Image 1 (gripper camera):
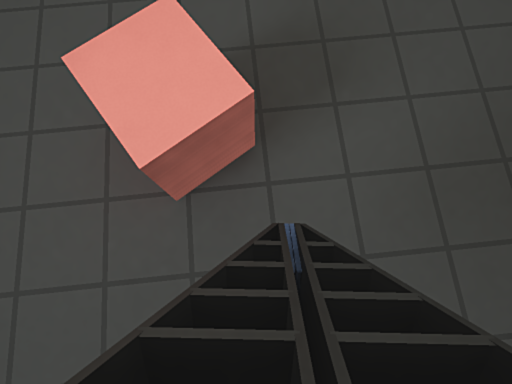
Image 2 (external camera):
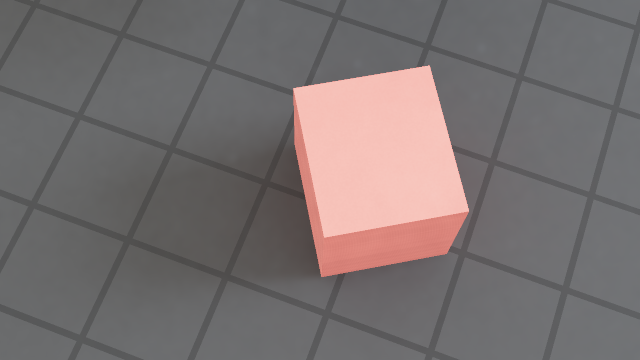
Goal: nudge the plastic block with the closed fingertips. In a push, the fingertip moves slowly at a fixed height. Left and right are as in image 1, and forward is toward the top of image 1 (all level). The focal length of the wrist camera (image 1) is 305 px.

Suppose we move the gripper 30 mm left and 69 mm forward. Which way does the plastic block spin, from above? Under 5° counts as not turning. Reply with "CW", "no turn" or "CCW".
CCW

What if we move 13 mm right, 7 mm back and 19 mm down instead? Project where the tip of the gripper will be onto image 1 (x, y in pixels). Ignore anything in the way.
(317, 264)

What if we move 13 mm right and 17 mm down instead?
(316, 245)

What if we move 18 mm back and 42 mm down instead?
(279, 289)

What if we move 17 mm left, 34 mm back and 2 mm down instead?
(235, 352)

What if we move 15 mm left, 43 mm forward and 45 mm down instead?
(247, 163)
